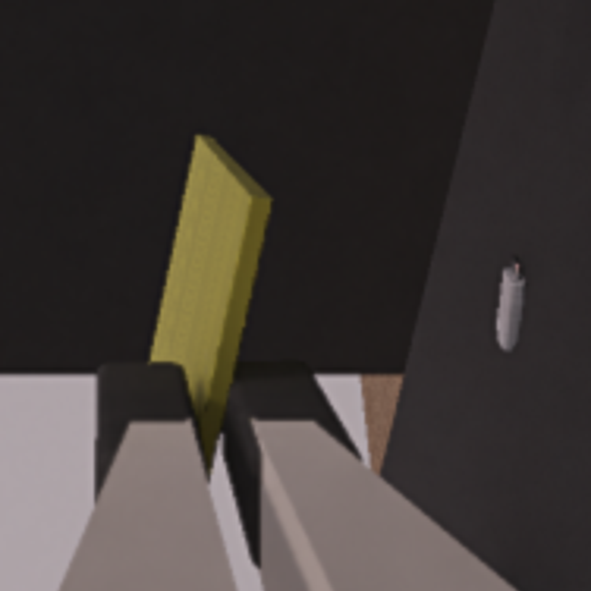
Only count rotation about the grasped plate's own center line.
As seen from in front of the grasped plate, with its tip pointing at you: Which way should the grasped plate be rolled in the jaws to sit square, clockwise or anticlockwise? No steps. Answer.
clockwise
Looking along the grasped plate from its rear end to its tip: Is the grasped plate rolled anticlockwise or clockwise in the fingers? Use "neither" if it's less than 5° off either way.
clockwise
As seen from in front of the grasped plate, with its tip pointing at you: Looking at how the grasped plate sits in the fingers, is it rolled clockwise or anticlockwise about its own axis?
anticlockwise
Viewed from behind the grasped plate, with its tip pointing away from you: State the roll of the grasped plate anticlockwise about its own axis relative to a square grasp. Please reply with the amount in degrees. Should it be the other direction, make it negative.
-12
